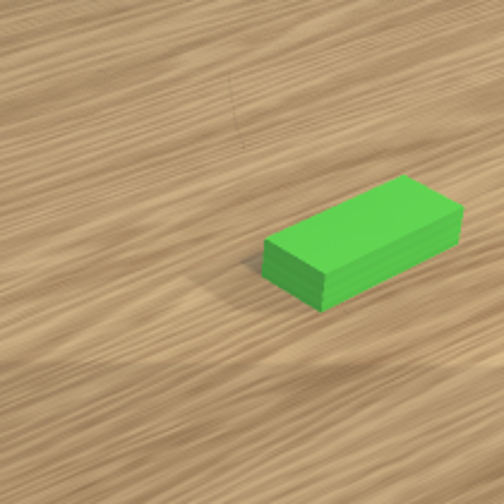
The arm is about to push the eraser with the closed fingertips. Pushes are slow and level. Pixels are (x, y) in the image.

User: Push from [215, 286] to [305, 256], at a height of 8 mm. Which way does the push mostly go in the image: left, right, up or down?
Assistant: right

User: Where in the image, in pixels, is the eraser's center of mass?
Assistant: [363, 241]

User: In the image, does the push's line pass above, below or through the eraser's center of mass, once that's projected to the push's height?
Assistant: Through it

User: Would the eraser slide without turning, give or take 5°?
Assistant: Yes.
